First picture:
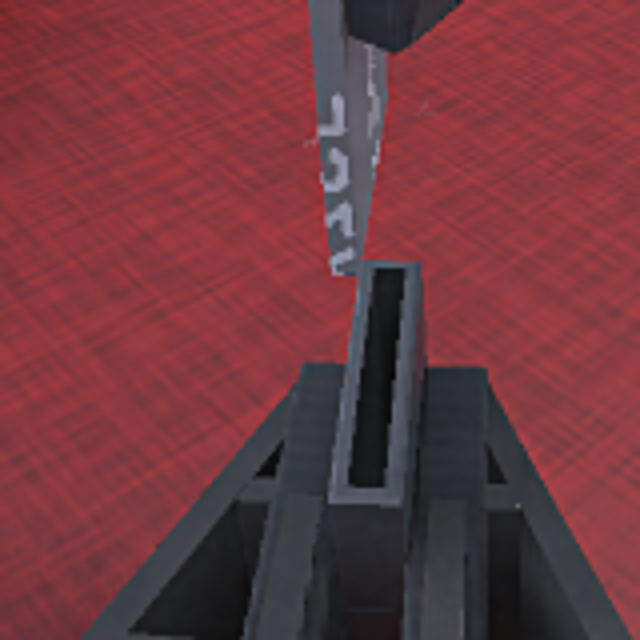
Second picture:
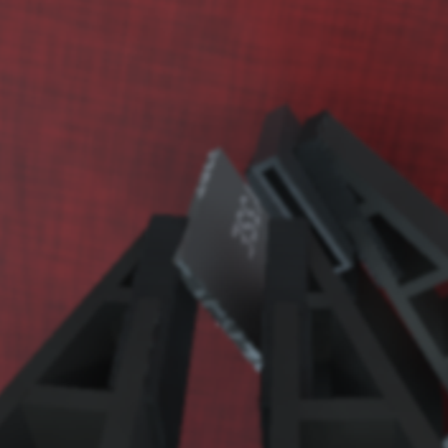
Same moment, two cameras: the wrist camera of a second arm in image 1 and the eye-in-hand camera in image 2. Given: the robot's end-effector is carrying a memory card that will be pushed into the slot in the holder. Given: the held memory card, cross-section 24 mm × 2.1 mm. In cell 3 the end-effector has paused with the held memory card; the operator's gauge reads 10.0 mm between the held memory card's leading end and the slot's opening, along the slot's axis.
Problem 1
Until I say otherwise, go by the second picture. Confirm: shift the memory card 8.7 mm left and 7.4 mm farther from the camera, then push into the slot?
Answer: Not yet. That move goes the wrong way. Move the memory card 8.7 mm right and 7.4 mm farther from the camera. Then slide it straight in.
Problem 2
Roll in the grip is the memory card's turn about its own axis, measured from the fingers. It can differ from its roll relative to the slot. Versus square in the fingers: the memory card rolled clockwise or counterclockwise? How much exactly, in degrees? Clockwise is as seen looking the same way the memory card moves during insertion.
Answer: counterclockwise, 32°
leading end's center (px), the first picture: (362, 180)
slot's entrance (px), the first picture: (378, 367)
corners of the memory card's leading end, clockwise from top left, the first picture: (364, 100), (387, 100), (360, 277), (331, 276)
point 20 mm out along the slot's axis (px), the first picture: (362, 159)
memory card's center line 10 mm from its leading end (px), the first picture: (355, 74)
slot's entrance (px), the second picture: (303, 220)
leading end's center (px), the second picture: (254, 205)
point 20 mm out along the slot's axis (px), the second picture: (295, 284)
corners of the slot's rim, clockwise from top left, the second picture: (260, 171), (273, 165), (343, 265), (331, 270)
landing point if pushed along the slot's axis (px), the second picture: (261, 177)
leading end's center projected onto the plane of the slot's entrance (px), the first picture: (369, 274)
